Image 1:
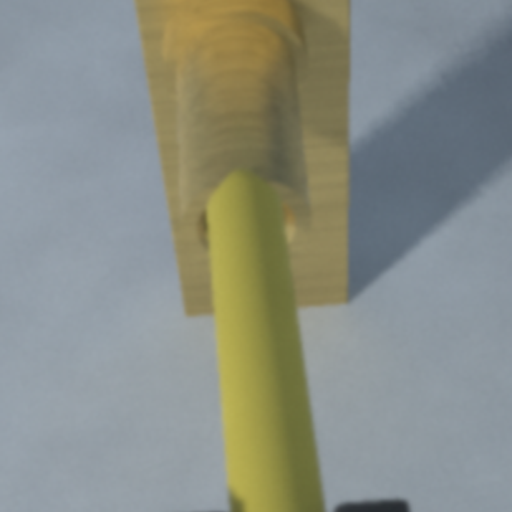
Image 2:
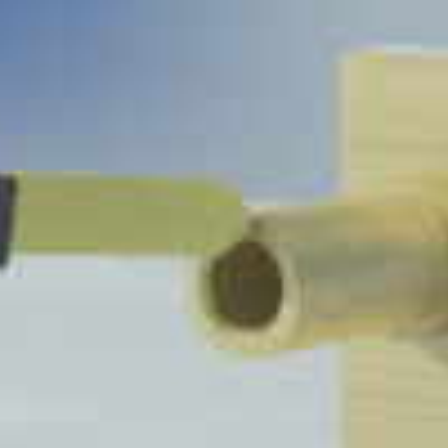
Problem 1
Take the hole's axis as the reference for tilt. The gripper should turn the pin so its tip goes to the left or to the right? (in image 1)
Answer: So the tip goes to the right.

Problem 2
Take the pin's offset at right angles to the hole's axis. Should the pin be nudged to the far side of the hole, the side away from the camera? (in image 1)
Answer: Yes

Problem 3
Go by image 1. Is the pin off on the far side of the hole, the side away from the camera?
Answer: No

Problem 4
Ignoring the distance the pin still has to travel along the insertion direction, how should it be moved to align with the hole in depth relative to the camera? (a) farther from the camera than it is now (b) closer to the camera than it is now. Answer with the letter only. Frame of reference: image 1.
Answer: a

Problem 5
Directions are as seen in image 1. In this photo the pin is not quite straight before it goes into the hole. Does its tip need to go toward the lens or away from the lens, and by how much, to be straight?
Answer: Toward the lens, 7°

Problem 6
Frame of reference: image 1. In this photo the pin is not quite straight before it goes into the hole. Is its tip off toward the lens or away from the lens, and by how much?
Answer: Away from the lens, 7°
